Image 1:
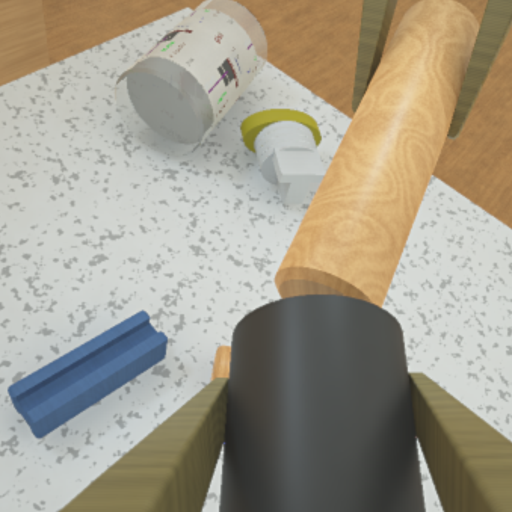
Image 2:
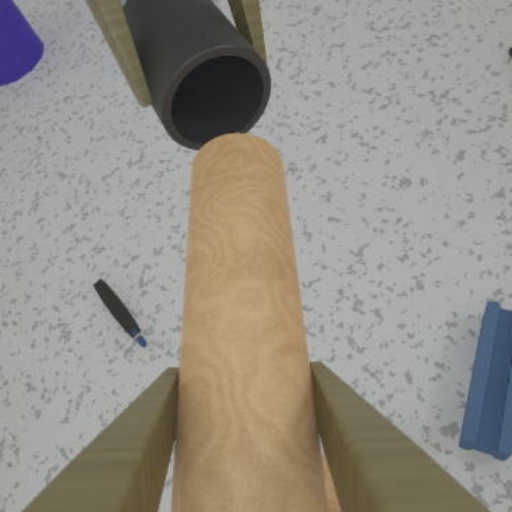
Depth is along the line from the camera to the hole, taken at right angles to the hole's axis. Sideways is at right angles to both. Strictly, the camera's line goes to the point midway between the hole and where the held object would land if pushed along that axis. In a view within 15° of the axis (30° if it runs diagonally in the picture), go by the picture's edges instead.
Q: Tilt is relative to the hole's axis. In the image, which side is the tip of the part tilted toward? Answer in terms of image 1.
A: Left

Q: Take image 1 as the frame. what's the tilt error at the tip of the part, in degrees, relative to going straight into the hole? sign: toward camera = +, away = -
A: -6°

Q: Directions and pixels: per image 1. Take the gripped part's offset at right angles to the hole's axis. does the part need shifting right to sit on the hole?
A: no

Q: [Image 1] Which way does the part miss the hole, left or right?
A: right

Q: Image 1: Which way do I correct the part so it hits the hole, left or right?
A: left

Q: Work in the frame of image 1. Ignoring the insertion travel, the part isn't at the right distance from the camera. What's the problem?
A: It's too far from the camera.

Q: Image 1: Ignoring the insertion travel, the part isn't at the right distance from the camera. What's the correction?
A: Bring it closer to the camera.

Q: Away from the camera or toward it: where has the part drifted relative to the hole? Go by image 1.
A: Away from it
